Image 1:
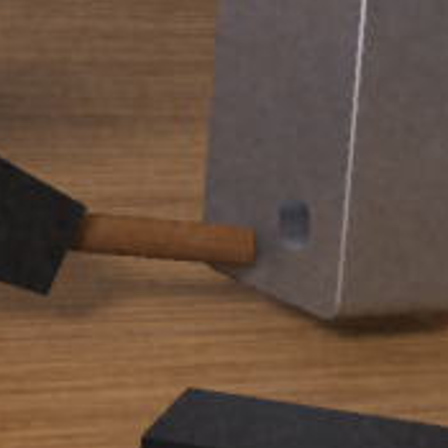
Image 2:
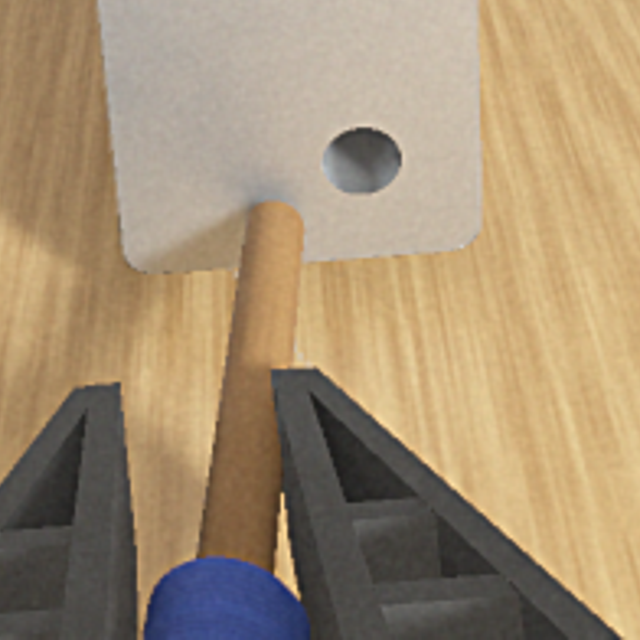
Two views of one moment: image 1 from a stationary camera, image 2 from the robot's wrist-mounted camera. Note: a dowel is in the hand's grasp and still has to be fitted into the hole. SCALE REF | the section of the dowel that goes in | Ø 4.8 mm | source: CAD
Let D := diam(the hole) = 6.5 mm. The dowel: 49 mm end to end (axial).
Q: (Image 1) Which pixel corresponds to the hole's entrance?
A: (294, 222)
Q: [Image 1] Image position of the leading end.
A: (245, 246)
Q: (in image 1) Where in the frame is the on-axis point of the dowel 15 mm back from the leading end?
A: (127, 235)
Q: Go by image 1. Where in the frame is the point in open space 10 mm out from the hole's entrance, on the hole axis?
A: (220, 225)
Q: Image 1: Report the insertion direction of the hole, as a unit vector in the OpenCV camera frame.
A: [0.92, -0.03, 0.39]
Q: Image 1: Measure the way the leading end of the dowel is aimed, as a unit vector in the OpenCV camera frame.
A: [0.97, 0.10, 0.24]
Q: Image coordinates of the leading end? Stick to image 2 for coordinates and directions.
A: (275, 226)
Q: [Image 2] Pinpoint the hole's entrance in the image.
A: (361, 161)
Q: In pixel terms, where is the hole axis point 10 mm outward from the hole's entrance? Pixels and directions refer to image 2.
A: (384, 242)
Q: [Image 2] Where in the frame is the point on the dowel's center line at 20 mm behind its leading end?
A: (255, 390)
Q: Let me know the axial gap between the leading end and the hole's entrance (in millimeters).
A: 1 mm
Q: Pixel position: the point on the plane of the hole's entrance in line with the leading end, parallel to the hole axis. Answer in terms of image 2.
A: (273, 215)
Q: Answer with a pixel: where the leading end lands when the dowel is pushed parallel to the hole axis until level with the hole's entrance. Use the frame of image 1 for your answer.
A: (256, 246)
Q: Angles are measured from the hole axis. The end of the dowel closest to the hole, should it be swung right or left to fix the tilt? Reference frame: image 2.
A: It should be swung left.
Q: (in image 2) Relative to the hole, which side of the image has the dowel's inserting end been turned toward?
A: Right
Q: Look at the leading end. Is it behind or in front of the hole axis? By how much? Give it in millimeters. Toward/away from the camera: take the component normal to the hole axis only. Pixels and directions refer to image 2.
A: Behind, 3 mm
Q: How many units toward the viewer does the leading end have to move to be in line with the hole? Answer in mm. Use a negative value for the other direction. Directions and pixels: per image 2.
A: 3
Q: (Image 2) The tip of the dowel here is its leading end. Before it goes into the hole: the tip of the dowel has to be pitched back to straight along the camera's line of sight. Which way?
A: Toward the lens
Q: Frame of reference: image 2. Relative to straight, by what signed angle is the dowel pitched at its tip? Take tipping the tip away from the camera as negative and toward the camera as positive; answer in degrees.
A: -7°
